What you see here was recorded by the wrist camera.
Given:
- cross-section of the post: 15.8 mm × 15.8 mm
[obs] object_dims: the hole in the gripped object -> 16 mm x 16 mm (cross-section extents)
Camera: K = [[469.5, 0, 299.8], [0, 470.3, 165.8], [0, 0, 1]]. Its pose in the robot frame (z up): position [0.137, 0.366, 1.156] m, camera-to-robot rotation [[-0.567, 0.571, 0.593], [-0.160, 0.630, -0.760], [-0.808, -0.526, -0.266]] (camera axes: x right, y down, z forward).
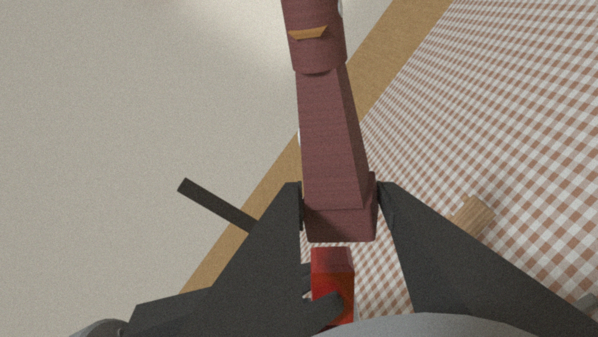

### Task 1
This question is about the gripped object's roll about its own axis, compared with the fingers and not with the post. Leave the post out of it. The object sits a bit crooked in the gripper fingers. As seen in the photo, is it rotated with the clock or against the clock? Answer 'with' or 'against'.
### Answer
with
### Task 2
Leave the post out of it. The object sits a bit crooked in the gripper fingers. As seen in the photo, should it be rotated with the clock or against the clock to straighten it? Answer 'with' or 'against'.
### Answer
against
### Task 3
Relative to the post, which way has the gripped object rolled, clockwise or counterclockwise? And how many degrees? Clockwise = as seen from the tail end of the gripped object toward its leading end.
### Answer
13 degrees clockwise
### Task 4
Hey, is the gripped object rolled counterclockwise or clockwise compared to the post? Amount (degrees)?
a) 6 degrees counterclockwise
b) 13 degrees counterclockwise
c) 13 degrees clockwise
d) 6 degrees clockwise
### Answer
c
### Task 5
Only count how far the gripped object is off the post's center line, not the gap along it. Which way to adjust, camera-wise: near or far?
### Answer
Far.
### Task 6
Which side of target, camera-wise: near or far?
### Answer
Near.
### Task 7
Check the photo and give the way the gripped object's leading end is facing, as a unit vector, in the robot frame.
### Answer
[0.67, 0.20, -0.72]
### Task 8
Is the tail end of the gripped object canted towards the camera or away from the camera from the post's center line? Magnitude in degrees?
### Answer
3 degrees towards
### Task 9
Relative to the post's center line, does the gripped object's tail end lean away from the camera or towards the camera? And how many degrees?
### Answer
3 degrees towards
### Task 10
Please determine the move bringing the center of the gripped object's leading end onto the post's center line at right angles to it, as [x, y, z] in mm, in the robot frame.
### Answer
[4.3, -5.3, 3.0]
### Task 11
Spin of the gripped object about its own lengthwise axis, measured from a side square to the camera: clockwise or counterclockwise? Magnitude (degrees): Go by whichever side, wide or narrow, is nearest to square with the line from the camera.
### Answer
12 degrees clockwise
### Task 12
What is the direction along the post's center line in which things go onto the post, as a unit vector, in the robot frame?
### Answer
[0.75, 0.26, -0.61]
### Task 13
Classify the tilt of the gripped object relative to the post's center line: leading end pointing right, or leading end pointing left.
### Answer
Right
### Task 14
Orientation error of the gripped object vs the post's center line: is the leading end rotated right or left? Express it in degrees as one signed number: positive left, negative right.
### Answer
-8
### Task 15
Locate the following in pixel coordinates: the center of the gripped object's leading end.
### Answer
(344, 223)
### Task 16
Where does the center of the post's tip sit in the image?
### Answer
(331, 255)
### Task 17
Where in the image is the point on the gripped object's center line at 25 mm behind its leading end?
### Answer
(334, 159)
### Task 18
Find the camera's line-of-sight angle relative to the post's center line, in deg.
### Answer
55
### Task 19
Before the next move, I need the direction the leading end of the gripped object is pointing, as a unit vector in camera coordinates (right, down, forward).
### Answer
[0.17, 0.89, 0.43]
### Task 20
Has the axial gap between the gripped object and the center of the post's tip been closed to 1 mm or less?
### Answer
No
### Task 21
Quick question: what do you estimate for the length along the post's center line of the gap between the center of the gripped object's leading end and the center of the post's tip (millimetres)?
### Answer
17.6
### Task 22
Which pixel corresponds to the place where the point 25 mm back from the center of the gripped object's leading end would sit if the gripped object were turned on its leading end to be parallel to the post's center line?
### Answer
(345, 157)
